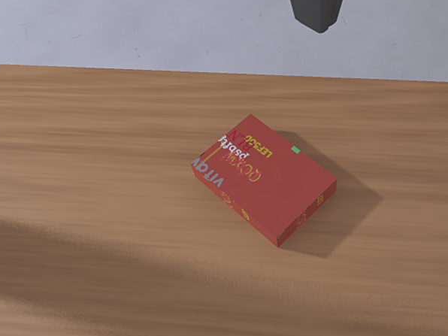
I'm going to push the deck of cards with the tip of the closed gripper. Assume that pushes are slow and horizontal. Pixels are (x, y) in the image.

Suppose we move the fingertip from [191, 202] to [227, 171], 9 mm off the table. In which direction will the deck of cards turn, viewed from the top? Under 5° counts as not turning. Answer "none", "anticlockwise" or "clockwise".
clockwise
